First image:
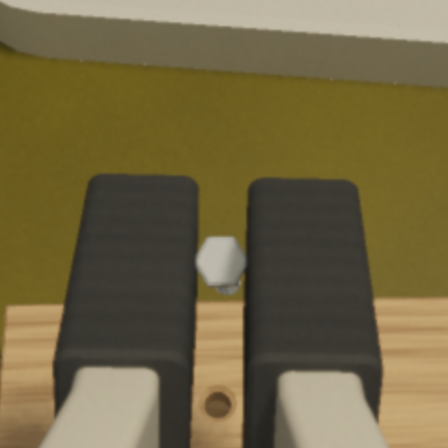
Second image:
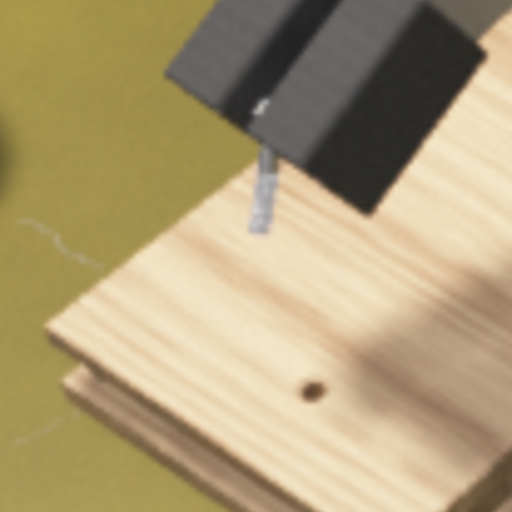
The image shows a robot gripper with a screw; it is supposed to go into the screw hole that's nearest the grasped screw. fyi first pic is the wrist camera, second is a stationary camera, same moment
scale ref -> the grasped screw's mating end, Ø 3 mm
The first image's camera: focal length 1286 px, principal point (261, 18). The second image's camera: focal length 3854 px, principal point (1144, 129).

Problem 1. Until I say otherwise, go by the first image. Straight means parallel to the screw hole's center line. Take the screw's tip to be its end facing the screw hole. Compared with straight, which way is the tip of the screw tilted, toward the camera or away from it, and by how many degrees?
Away from the camera, 18°

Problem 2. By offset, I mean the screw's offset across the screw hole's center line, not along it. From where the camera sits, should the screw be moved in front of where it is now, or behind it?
in front

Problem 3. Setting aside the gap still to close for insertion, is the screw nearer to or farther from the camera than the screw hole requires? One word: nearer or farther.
farther

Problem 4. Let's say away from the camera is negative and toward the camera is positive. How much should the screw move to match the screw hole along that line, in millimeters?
+2.3 mm

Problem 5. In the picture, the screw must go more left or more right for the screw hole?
More left

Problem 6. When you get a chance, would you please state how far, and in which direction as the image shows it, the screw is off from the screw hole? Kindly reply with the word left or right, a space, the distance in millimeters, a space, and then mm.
right 0.7 mm

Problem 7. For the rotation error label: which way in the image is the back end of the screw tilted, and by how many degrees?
Left, 2°

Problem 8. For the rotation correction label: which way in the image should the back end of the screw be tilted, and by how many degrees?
Right, 2°
